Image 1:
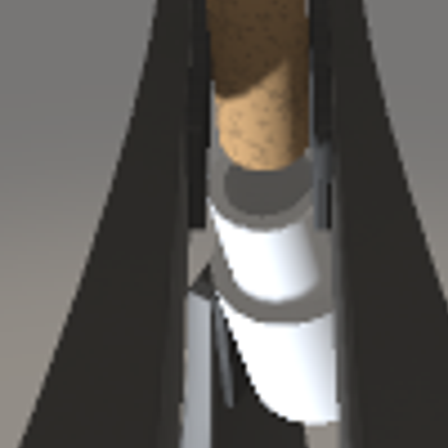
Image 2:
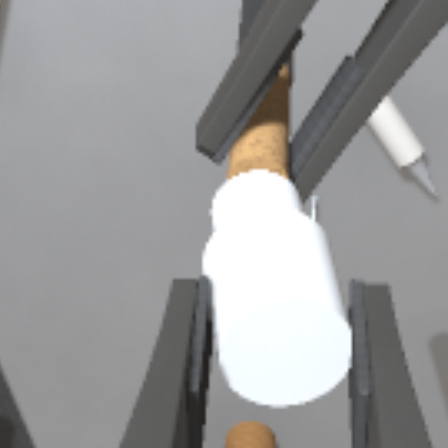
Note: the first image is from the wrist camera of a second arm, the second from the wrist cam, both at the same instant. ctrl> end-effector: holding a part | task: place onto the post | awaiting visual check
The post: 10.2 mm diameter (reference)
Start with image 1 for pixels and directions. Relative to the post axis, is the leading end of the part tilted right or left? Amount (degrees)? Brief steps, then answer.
Leading end at [267, 179]
30 mm back along its center line: [312, 328]
If it were straight, that would be at [277, 324]
The difference has a component of 35.3 px right
At about 8.0 px/mm, that's 35.3 / 8.0 = 4.4 mm
Its rear end leans asin(4.4 / 30) = 8° that way, so its leading end points left
=> 8 degrees left
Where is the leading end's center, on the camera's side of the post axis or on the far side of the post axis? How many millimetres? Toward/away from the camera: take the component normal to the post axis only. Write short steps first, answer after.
Image 1: leading end at [267, 179], post at [265, 133]
Image 2: leading end at [256, 209], post at [257, 184]
Let g be the gap along the axis, d the offset away from image 1's camera, and s the offset to the right in image 1
s ≈ 0.0 mm
In image 1 it looks 5.2 mm out along the axis: 0.62 g - 0.78 d = 5.2
In image 2 it looks 3.9 mm out along the axis: 0.48 g + 0.74 d + 0.47 s = 3.9
Solving: g = 8.3 mm, d = -0.1 mm
=> 0.1 mm to the camera's side
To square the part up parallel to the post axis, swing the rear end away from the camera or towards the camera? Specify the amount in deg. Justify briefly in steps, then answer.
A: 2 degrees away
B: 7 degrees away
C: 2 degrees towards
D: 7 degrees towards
Leading end at [267, 179]
30 mm back along its center line: [312, 328]
If it were straight, that would be at [277, 324]
The difference has a component of 7.8 px towards the camera
At about 6.91 px/mm, that's 7.8 / 6.91 = 1.1 mm
Its rear end leans asin(1.1 / 30) = 2° that way, so its leading end points away from the camera
=> A
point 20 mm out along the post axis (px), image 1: [272, 239]
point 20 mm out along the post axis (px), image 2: [254, 247]
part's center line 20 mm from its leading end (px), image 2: [272, 282]
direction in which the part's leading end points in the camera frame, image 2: [-0.15, -0.59, 0.79]
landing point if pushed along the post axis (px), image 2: [257, 184]
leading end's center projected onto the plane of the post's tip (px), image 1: [265, 133]
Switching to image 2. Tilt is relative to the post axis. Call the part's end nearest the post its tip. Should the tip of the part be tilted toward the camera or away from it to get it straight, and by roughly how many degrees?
Away from the camera, 3°
